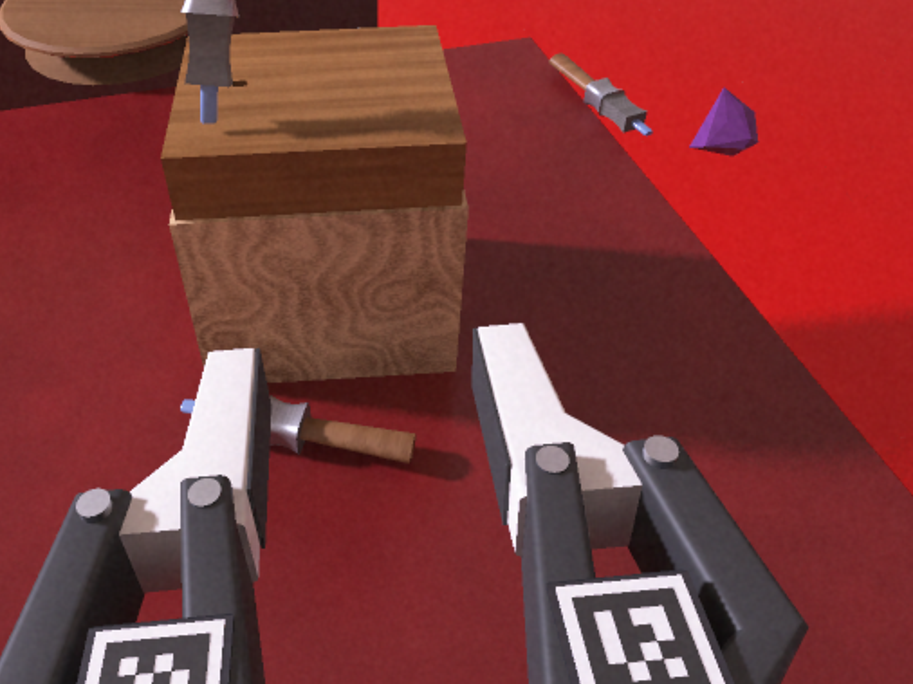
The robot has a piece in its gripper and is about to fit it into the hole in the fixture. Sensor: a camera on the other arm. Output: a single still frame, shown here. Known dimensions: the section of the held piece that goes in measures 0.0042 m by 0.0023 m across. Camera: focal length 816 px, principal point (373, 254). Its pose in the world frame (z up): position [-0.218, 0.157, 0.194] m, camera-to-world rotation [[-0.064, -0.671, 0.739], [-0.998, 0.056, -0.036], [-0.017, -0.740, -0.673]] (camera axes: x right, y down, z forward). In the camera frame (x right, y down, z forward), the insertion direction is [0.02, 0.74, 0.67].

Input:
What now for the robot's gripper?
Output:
Tilt the piece's top 10.6° to the left and 25.5° nearer to the camera, pivoting on its tip. Turn it 3.0° anticlockwise, as seen from its top. Move the piece 9.3 mm to the right and 21.1 mm further from the camera. Then guide it straight in.
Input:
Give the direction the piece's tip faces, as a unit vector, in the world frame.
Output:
[-0.45, 0.12, -0.89]
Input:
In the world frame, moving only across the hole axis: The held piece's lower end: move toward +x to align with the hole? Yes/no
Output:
Yes
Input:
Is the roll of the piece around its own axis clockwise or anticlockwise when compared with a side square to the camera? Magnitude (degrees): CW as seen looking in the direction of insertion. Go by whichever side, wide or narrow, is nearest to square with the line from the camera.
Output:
Hard to tell from this view: probably between 41.0° clockwise and 8.0° anticlockwise. I'd look again from closer, or from another side.
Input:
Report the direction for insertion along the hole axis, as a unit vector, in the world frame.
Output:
[0.00, 0.00, -1.00]
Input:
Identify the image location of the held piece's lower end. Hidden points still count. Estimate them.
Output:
(208, 123)
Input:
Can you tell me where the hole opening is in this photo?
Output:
(239, 83)
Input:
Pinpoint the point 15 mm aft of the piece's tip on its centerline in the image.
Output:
(209, 59)
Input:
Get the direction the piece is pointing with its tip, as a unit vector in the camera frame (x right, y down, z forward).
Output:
[-0.07, 0.96, 0.26]
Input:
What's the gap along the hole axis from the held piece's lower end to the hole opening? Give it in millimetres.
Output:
2.5 mm
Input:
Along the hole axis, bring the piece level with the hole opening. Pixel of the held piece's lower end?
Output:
(210, 131)
